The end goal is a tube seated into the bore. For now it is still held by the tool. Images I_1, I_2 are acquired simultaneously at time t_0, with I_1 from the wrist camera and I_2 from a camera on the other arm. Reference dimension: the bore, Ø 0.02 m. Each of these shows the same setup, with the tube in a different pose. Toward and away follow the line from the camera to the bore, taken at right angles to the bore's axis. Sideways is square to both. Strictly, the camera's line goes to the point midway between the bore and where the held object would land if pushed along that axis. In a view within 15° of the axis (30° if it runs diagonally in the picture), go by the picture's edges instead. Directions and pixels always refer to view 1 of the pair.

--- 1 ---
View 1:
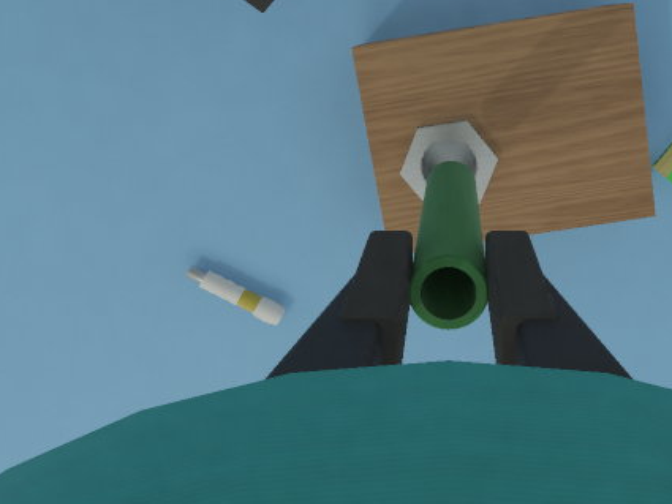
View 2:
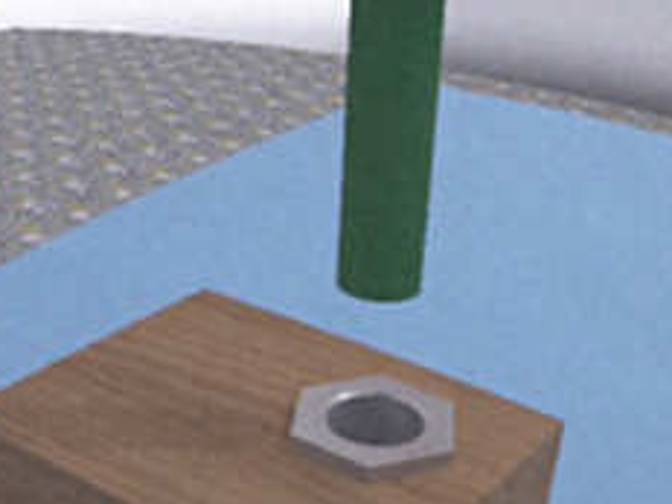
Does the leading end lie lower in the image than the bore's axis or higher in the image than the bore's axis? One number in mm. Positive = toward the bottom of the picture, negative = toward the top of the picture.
-1.0

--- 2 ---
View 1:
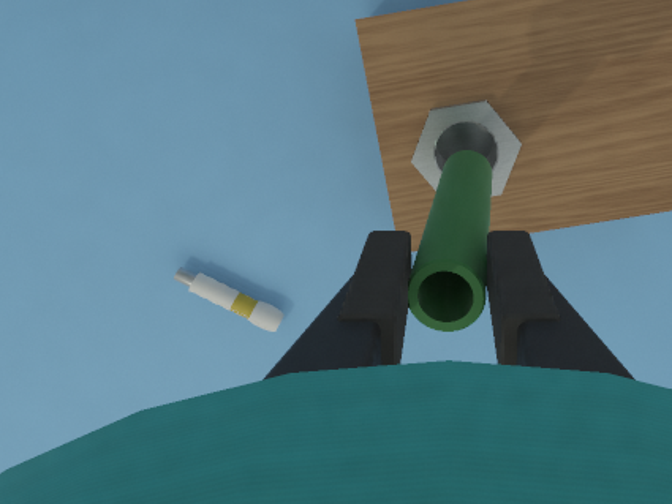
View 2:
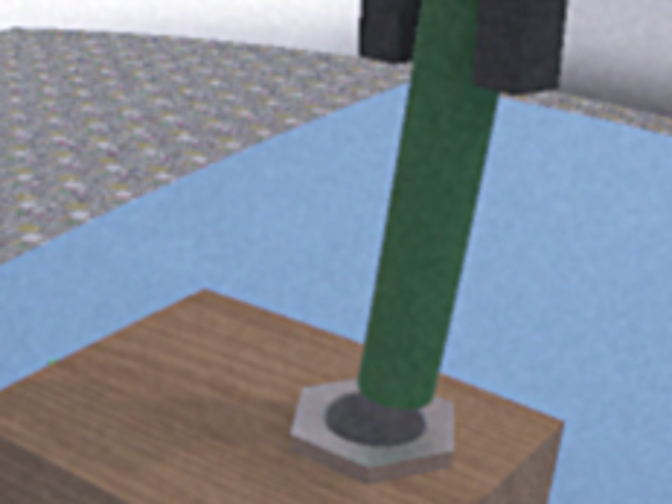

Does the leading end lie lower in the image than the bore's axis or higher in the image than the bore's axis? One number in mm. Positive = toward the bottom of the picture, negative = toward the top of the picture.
5.7

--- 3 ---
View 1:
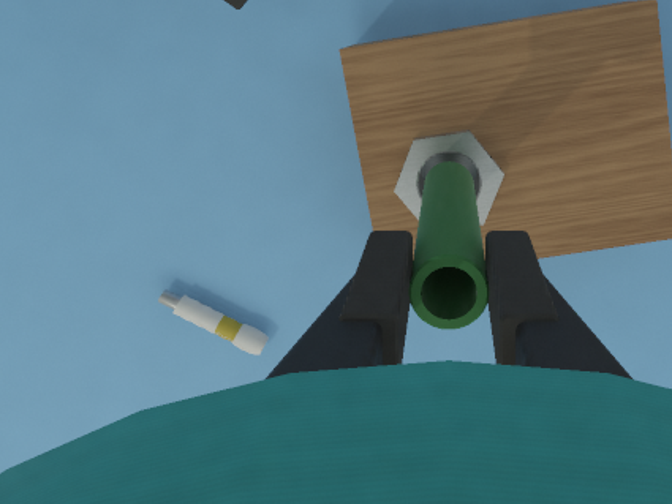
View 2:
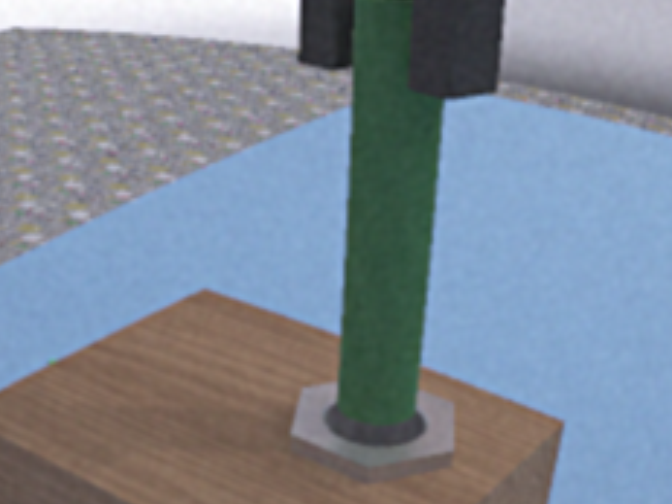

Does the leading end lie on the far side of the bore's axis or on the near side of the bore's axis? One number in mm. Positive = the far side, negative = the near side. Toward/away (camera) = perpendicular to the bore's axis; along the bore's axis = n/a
0.0

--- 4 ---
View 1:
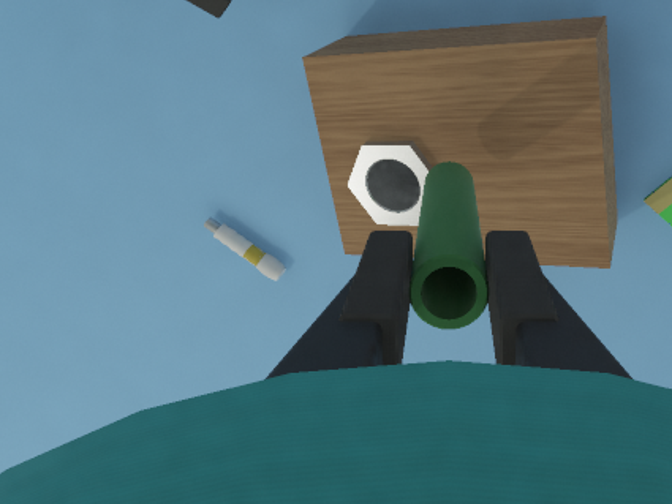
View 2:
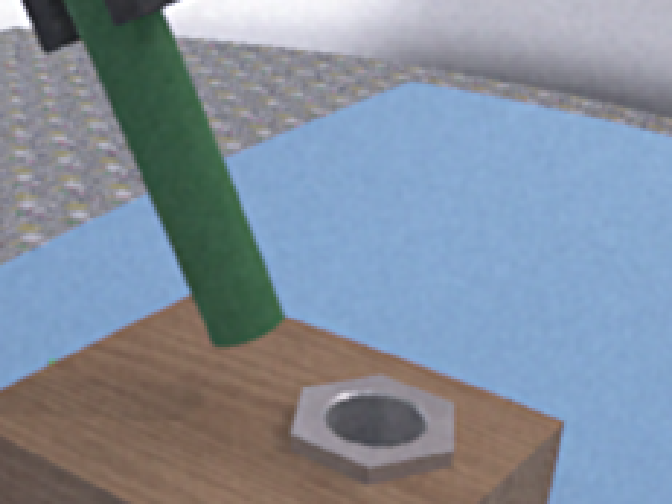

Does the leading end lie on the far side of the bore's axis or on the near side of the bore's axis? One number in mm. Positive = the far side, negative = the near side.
-23.3
